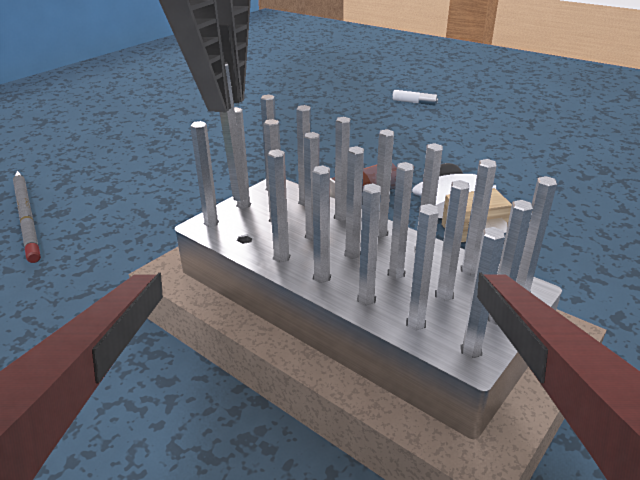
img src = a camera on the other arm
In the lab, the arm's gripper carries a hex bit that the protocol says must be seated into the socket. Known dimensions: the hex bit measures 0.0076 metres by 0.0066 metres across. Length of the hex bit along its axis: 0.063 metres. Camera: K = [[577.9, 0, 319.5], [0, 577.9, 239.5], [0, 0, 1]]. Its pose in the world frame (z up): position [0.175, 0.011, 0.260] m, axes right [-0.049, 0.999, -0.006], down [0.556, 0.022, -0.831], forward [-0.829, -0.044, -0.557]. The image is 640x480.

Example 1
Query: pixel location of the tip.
(240, 198)
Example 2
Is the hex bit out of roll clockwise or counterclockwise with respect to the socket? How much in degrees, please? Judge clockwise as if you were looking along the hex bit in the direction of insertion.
Hard to tell from this view: probably between 7 deg counterclockwise and 35 deg counterclockwise. A closer look or another angle would help.
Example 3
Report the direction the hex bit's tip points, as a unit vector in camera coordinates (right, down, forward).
[0.07, 0.86, 0.50]
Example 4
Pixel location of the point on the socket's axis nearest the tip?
(241, 199)
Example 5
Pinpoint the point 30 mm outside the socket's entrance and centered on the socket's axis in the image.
(239, 185)
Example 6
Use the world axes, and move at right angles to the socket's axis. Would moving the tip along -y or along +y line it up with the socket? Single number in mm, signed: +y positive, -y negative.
0.5
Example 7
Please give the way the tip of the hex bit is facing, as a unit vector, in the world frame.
[0.06, 0.06, -1.00]
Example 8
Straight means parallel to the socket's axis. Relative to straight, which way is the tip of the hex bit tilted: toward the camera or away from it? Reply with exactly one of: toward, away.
toward
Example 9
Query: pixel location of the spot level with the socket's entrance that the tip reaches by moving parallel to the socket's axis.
(244, 238)
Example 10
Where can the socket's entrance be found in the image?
(244, 239)
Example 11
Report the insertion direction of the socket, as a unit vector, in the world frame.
[0.00, 0.00, -1.00]
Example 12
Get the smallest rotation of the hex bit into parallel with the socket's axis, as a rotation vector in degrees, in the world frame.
[-4, 3, 0]
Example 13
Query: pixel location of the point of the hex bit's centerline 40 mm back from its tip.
(227, 116)
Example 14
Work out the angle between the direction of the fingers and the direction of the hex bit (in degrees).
0 deg
